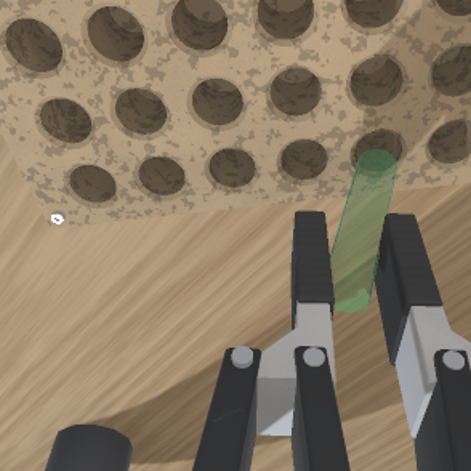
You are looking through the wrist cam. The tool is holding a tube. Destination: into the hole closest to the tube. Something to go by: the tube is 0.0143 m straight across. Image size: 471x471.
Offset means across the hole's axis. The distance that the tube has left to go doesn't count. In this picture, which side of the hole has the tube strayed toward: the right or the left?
It has strayed toward the left.
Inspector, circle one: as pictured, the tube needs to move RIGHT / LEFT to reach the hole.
Right
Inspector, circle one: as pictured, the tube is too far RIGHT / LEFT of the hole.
Left
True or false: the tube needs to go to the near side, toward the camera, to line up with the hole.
True
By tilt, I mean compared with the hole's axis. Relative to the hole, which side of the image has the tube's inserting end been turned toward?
Right
